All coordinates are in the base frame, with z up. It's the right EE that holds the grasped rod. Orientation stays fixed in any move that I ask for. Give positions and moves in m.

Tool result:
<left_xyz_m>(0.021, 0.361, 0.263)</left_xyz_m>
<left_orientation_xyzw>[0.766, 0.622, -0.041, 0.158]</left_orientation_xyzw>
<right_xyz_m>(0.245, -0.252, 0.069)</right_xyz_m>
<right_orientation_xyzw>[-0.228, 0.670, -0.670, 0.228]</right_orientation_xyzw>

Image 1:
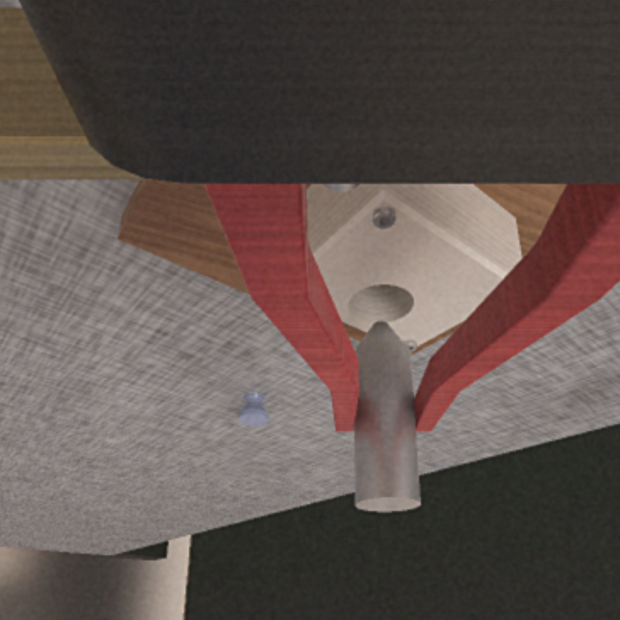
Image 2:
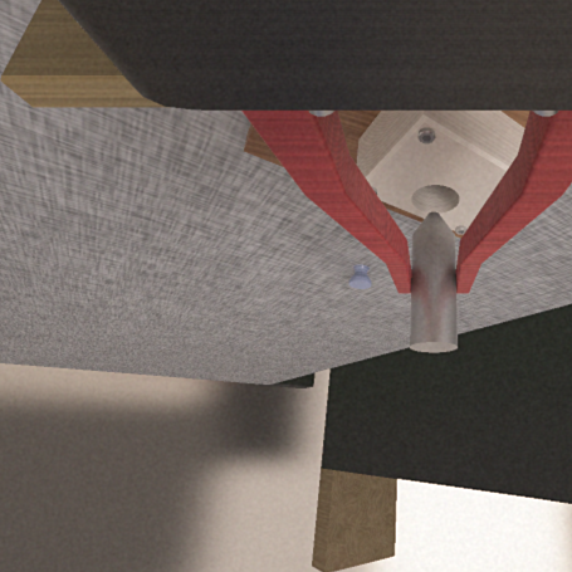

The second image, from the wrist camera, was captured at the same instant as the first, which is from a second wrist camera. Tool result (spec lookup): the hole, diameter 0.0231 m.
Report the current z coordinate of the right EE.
0.069
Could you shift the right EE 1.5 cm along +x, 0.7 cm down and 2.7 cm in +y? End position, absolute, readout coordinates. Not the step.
(0.260, -0.225, 0.062)
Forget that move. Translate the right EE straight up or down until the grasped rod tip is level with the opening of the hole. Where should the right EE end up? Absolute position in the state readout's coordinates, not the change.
(0.245, -0.252, 0.059)
